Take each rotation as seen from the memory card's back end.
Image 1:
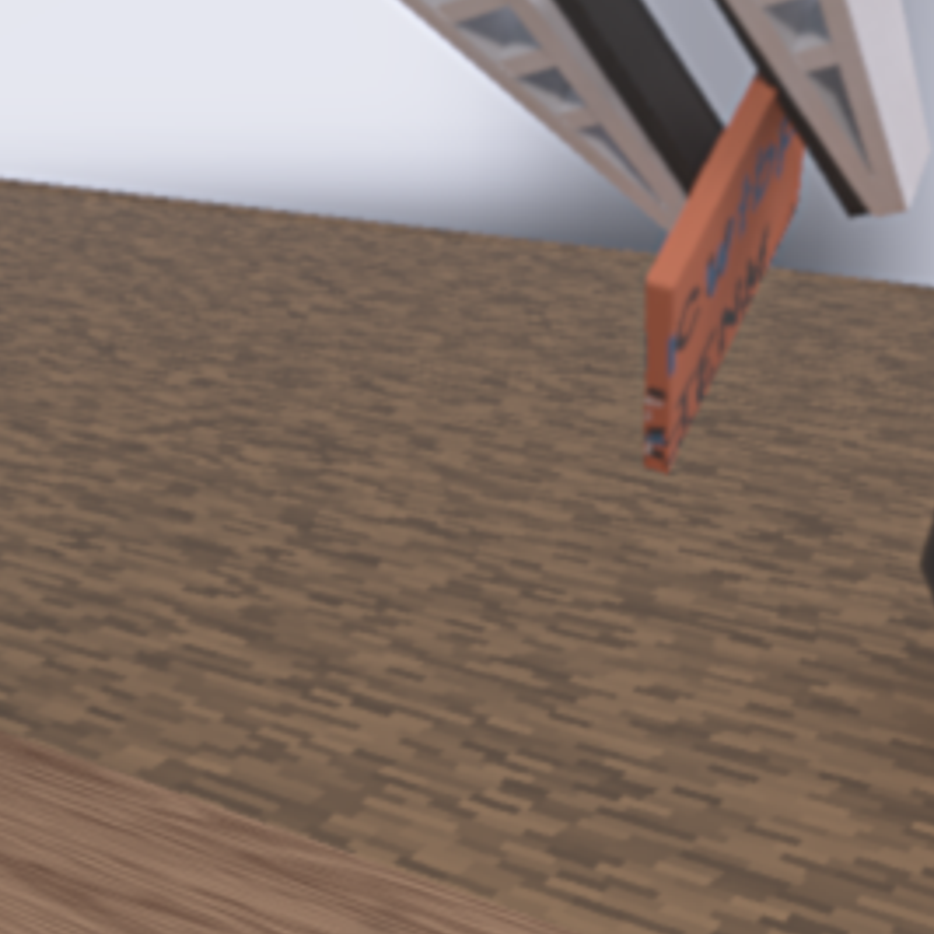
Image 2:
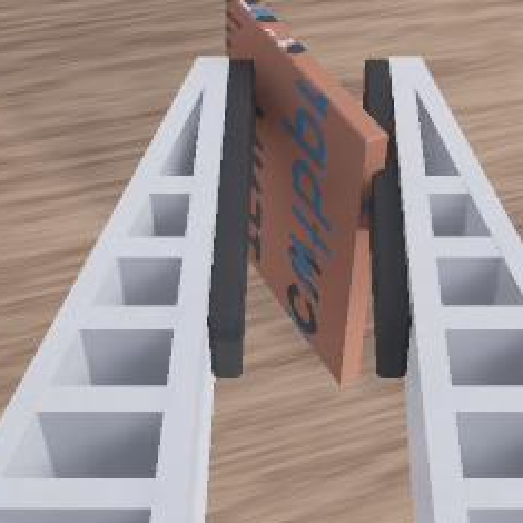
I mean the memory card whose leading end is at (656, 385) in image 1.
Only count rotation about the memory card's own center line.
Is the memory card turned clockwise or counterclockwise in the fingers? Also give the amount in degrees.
31 degrees counterclockwise
